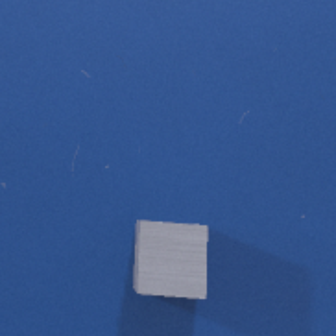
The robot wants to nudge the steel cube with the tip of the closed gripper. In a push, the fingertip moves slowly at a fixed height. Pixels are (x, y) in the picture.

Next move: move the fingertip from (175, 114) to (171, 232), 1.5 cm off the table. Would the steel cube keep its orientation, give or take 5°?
Yes.
